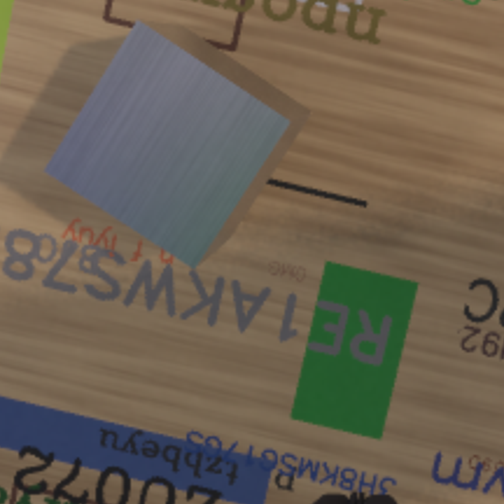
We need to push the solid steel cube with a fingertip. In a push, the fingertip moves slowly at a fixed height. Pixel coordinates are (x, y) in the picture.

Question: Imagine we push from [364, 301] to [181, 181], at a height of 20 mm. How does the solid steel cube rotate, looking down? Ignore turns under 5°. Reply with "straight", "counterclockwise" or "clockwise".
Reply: clockwise
